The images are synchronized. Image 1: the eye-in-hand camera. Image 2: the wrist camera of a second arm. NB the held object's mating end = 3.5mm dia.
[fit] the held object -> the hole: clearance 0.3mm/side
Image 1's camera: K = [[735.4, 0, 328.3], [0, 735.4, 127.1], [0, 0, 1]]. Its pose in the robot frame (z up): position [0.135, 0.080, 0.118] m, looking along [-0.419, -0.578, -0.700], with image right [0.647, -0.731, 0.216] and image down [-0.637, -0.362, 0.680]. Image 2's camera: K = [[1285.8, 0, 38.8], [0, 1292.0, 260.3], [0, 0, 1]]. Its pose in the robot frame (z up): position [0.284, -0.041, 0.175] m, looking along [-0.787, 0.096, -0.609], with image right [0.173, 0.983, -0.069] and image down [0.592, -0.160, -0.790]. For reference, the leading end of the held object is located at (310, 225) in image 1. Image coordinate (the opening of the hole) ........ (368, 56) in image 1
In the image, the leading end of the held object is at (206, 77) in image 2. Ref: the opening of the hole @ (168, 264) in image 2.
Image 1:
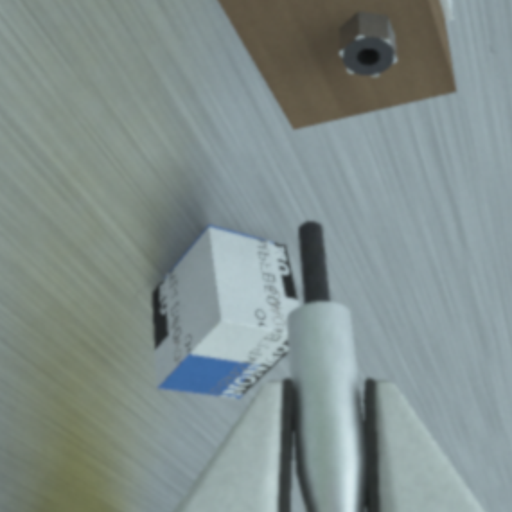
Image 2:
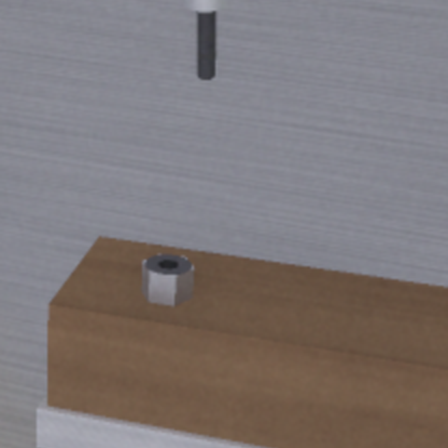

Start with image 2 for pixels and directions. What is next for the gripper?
Swing the held object's tail end 3 deg right and 4 deg to the far side, pivoting on its tip. Shift the held object 5 mm left and 8 mm to the near side. Then guide it straight in.

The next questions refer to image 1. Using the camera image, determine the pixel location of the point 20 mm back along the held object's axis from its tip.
(322, 362)

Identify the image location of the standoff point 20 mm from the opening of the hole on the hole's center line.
(373, 145)

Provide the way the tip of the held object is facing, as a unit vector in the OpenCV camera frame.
[-0.09, -0.75, 0.65]

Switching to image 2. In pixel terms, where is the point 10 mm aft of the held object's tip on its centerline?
(206, 25)

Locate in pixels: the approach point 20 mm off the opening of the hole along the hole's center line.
(173, 166)

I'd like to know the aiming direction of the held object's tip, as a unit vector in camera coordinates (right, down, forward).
[0.06, 0.87, 0.48]

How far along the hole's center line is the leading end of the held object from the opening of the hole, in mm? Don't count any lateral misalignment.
35 mm

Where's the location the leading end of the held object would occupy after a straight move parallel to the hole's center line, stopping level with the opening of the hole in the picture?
(195, 248)

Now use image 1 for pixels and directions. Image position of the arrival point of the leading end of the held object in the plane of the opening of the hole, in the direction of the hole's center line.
(313, 56)
